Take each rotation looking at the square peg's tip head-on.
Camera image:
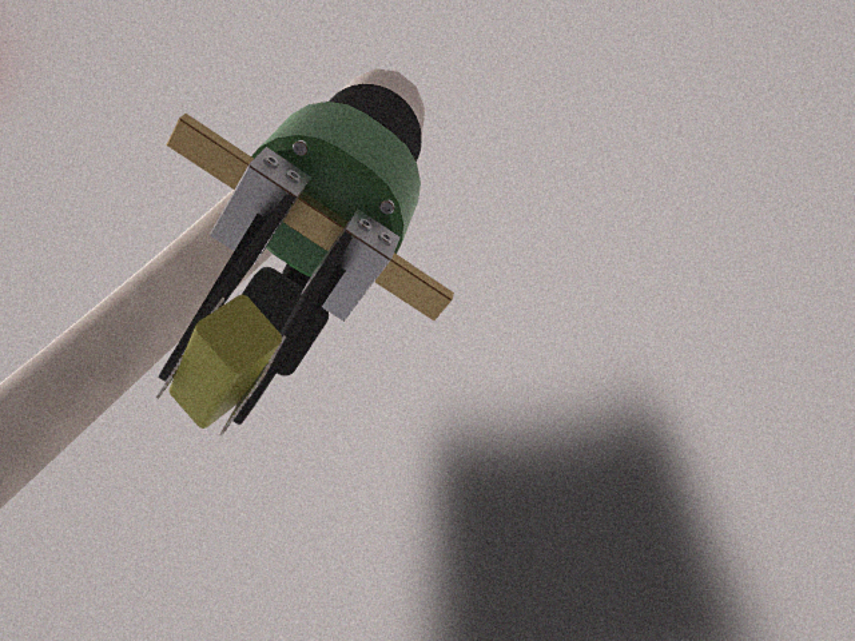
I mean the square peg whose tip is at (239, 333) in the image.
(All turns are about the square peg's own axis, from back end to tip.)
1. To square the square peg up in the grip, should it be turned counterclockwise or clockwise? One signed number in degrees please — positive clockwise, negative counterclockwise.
-20
